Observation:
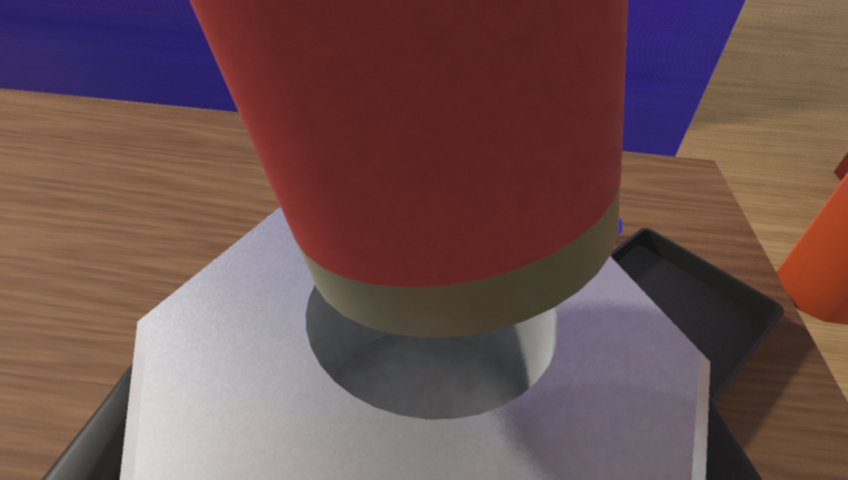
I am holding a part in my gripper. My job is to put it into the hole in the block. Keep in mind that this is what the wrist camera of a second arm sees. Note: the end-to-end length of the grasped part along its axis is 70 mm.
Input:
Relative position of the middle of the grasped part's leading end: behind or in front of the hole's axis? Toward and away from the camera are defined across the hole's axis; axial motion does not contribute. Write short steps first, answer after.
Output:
Leading end at (459, 233), hole at (432, 306)
Gap along the axis ≈ 19.2 mm
Pushed straight in, it lands at (448, 332)
Its miss has a component of 24.5 px toward the viewer
Scale that way ≈ 4.86 px/mm
Offset = 24.5 / 4.86 = 5.0 mm
Final answer: in front
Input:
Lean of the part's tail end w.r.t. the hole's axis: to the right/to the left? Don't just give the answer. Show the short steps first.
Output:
Leading end at (459, 233)
20 mm back along its center line: (430, 82)
If it were straight, that would be at (475, 81)
The difference has a component of 45.6 px to the left
At about 9.66 px/mm, that's 45.6 / 9.66 = 4.7 mm
Its tail end leans asin(4.7 / 20) = 14° that way, so its leading end points to the right
Final answer: left
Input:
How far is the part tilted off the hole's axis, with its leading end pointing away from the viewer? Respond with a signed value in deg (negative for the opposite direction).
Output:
-1
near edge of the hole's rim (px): (420, 418)
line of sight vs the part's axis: 53 degrees
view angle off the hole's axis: 43 degrees
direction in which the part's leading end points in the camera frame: [0.19, 0.79, 0.58]
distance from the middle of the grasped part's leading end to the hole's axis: 5.8 mm
